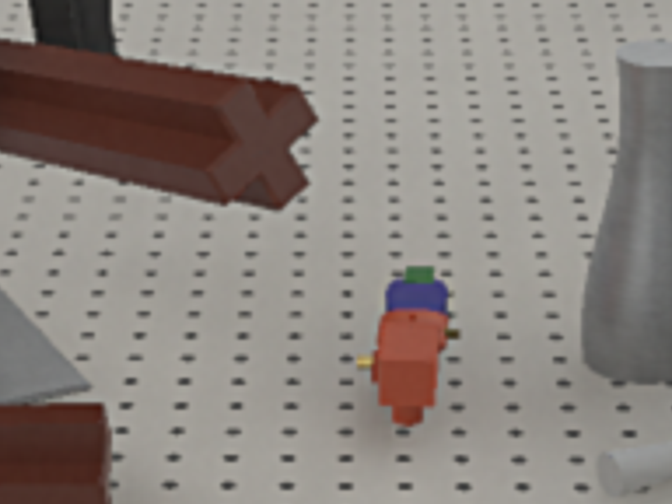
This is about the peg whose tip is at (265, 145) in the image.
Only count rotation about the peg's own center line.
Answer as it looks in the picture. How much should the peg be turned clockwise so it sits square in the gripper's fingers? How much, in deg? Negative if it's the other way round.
27

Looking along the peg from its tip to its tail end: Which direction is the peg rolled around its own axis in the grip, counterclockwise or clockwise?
counterclockwise

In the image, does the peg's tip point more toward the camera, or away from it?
toward
